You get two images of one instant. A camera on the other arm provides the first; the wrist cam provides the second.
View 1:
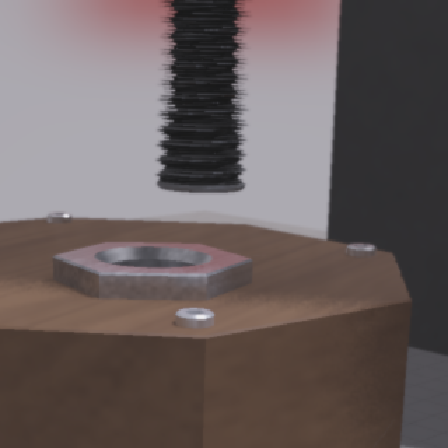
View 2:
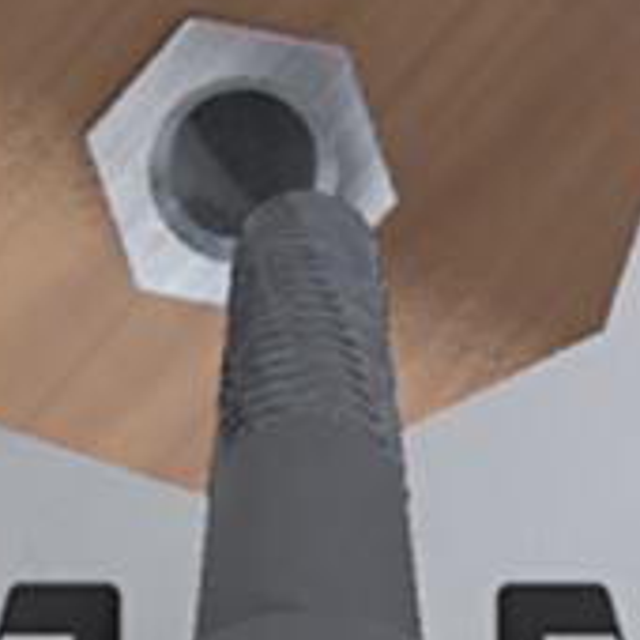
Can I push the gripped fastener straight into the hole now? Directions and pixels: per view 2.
No. Move the gripped fastener 7 mm left and 4 mm to the near side. Then guide it straight in.
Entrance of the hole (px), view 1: (153, 256)
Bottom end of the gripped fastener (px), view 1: (200, 188)
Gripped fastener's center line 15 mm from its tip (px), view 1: (203, 99)
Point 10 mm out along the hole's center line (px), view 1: (154, 200)
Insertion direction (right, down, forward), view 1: [-0.02, 0.96, 0.28]
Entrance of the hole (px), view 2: (242, 170)
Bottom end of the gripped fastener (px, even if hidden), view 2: (306, 262)
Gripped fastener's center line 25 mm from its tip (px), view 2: (307, 381)
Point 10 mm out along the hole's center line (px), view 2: (238, 205)
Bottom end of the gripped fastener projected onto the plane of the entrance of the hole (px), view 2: (306, 213)
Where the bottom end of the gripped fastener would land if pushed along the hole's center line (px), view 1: (198, 260)

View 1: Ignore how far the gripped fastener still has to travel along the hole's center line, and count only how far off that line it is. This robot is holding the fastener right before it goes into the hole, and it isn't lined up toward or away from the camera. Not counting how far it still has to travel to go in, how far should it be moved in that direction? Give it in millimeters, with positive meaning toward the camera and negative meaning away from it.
-3 mm

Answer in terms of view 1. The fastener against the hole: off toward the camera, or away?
toward the camera
